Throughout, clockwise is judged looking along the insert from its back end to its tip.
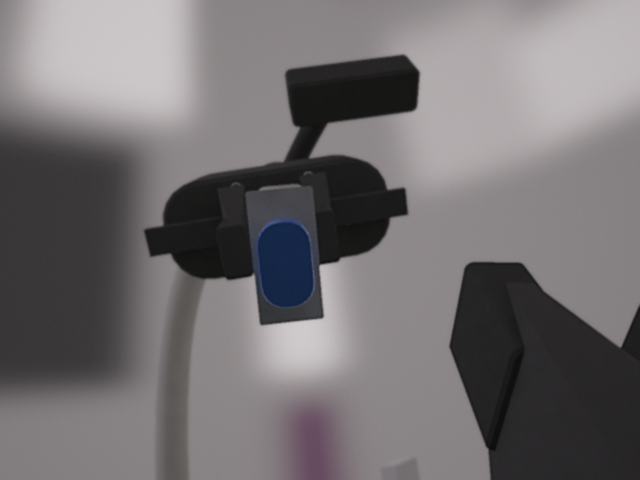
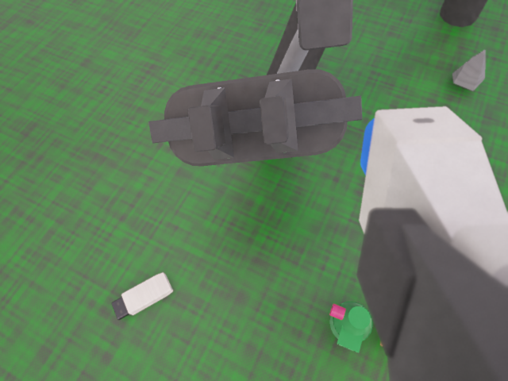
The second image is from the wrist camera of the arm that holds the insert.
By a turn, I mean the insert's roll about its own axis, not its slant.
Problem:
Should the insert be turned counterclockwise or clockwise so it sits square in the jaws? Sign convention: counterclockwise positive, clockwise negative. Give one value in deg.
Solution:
-4
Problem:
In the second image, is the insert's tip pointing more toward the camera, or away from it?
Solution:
Away
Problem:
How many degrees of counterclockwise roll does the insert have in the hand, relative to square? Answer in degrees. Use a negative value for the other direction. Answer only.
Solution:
4
